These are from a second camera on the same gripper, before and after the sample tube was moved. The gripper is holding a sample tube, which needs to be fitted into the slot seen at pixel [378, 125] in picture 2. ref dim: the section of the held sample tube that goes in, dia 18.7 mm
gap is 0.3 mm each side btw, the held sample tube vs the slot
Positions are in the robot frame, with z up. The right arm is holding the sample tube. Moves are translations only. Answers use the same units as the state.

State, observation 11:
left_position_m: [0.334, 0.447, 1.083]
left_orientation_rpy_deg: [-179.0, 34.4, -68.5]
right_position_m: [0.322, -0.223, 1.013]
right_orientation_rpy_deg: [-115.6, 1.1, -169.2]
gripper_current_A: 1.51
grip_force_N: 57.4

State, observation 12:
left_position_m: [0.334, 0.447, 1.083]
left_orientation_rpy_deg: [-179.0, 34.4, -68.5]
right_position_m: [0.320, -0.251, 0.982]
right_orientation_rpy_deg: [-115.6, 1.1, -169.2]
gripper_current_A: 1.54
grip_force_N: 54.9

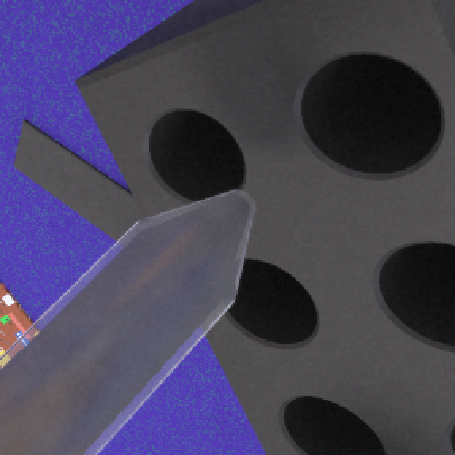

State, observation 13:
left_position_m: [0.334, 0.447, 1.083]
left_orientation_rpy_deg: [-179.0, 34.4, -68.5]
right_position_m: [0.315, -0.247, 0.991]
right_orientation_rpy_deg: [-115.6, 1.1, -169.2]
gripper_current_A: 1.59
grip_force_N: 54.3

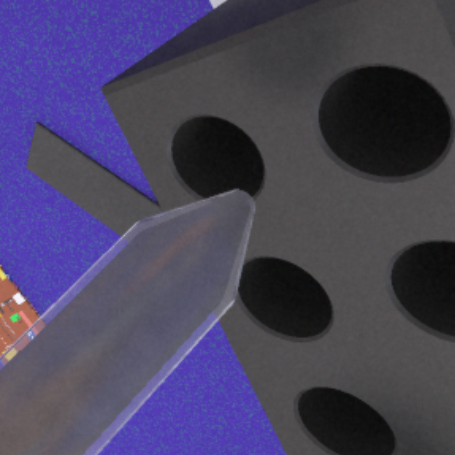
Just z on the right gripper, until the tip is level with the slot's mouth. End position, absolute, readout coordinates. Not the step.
[0.315, -0.247, 0.970]

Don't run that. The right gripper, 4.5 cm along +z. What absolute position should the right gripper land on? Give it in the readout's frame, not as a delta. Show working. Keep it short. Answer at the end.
Now at [0.315, -0.247, 0.991]
Move by [0.000, 0.000, 0.045]
x: 0.315 + 0.000 = 0.315
y: -0.247 + 0.000 = -0.247
z: 0.991 + 0.045 = 1.036
Answer: [0.315, -0.247, 1.036]
